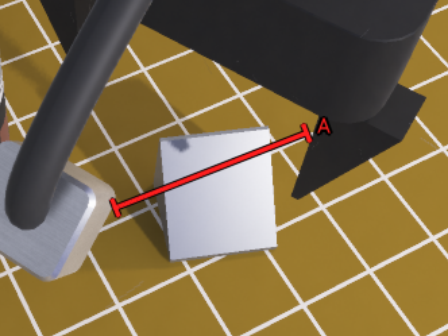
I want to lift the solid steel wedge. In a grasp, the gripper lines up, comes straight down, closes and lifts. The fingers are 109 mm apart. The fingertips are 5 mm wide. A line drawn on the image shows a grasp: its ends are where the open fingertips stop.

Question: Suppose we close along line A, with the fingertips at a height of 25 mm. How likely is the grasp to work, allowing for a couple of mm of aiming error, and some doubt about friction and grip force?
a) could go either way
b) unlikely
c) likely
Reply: c
